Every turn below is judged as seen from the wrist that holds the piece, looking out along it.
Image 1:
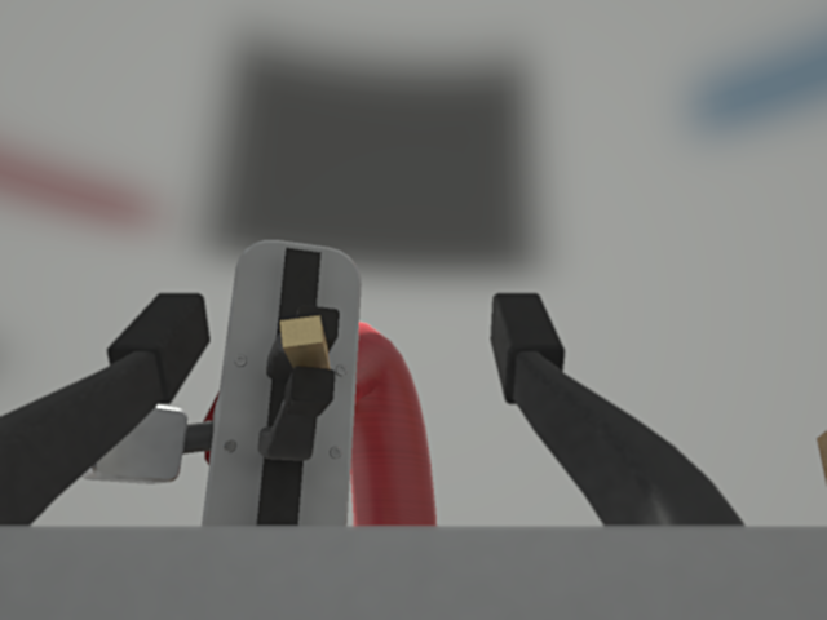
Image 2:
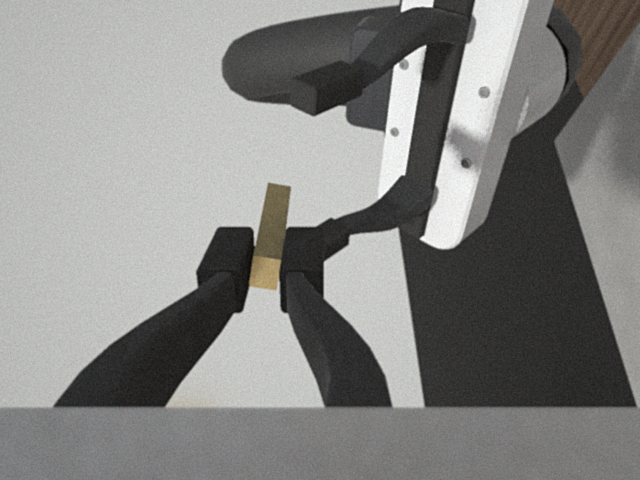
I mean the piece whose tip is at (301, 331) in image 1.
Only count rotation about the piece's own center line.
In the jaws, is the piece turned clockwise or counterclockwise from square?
Clockwise
